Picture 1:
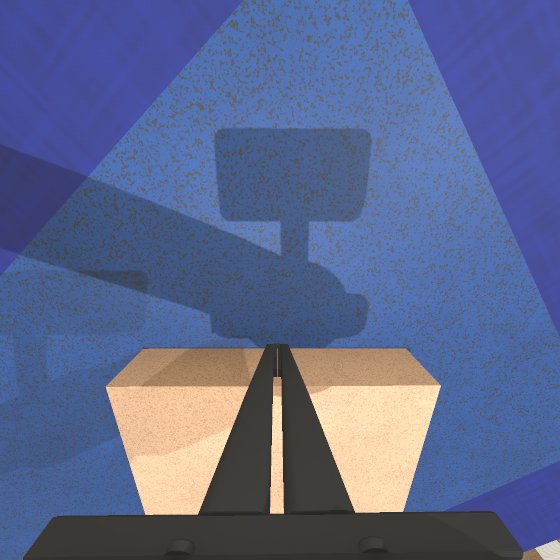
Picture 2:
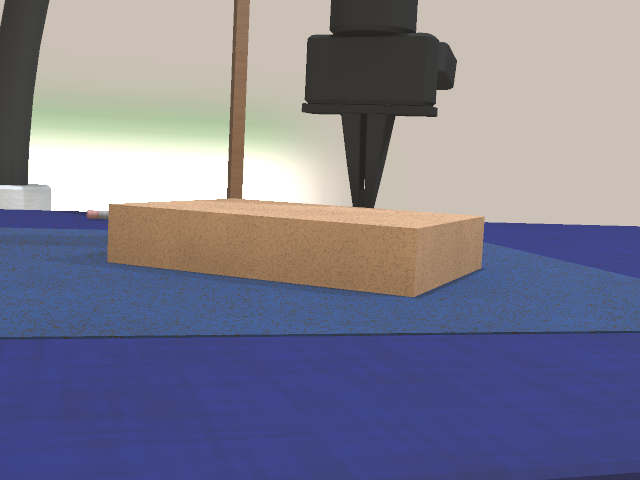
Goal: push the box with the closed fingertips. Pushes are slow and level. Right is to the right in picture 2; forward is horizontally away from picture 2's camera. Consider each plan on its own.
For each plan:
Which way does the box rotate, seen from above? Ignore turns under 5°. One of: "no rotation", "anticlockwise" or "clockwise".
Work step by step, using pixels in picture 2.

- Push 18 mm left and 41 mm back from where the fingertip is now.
Center of mass: [306, 237]
Path: [362, 216] to [336, 219]
Looking along the push, its line passes 1 mm left of the center of mass.
That leaves almost no lever to turn it.
Answer: no rotation

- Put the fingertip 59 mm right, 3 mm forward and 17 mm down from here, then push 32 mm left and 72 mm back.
Center of mass: [306, 237]
Path: [448, 245] to [413, 255]
Looking along the push, its line passes 54 mm left of the center of mass.
Pushing on the left turns it clockwise.
Answer: clockwise

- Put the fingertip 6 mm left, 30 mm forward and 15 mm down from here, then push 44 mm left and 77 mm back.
Center of mass: [306, 237]
Path: [351, 234] to [283, 242]
Looking along the push, its line passes 27 mm right of the center of mass.
Pushing on the right turns it counterclockwise.
Answer: anticlockwise
